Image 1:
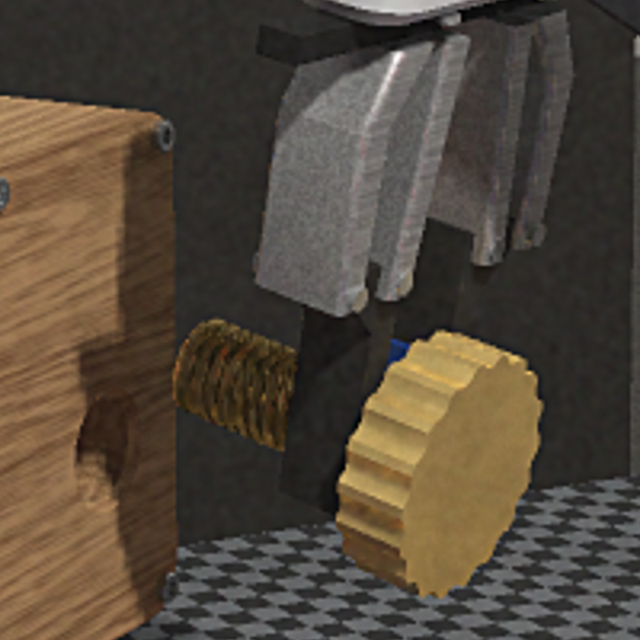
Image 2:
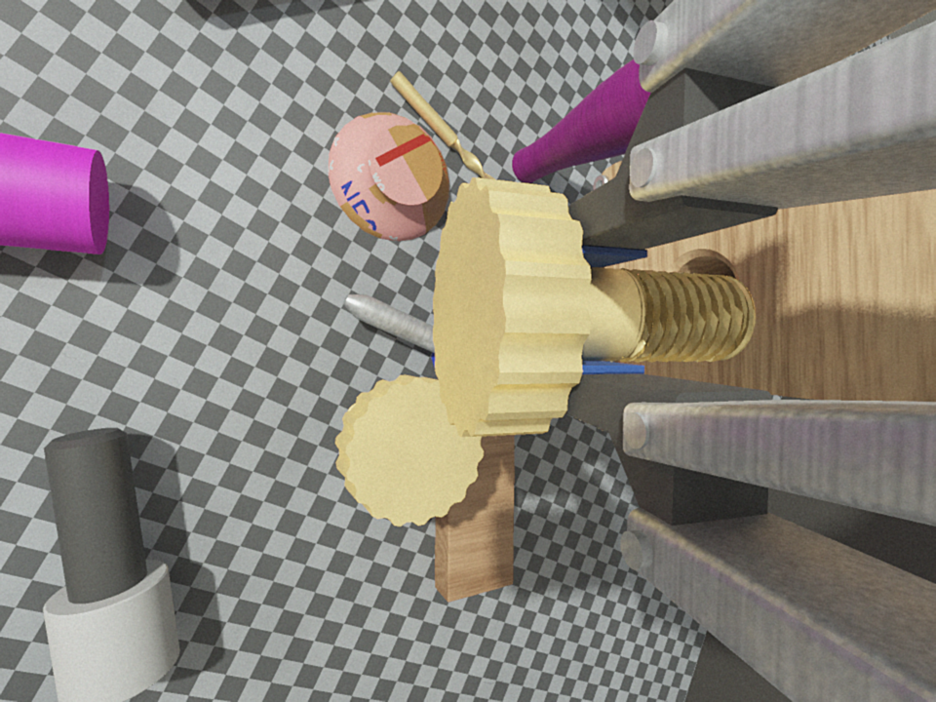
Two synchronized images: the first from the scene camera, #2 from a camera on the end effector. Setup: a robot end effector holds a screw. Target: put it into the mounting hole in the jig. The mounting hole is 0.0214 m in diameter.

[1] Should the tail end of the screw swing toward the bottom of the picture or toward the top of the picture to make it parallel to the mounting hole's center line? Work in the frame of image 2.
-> Down
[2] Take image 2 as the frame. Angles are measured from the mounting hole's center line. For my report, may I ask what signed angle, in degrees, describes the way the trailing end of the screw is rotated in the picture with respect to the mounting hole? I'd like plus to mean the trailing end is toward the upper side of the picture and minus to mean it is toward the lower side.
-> +5°
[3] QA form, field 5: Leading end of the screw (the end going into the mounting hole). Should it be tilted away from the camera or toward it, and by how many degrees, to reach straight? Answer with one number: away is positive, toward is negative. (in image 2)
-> 11°
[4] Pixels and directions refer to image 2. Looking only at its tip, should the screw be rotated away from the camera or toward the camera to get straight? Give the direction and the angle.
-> Away from the camera, 11°
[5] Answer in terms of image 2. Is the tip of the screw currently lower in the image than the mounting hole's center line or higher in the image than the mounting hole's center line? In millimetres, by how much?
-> Lower, 6.3 mm
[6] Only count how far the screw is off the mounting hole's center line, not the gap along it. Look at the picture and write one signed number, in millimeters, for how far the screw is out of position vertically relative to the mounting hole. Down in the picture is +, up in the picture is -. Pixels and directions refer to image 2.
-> +6.3 mm
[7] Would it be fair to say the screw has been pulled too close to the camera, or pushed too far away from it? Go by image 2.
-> pulled
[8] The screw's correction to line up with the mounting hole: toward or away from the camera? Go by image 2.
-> Away
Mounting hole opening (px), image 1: (108, 450)
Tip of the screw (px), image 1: (199, 363)
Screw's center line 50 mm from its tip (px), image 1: (416, 454)
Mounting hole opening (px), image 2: (697, 294)
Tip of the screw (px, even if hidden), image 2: (721, 318)
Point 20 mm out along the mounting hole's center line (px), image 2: (646, 297)
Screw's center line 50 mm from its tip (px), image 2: (519, 312)
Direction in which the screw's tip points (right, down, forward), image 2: [0.95, 0.01, 0.30]
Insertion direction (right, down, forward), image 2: [0.88, -0.08, 0.47]
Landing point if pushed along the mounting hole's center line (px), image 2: (766, 314)
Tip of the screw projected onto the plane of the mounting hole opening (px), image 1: (123, 351)
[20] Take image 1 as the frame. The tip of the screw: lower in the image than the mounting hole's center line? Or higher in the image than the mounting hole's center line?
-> Higher
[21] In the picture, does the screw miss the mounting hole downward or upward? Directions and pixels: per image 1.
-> It misses upward in the picture.
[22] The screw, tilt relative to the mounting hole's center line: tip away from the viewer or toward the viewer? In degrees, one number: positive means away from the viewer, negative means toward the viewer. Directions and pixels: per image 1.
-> +1
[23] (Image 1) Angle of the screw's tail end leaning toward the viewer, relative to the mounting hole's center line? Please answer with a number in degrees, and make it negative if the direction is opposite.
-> +1
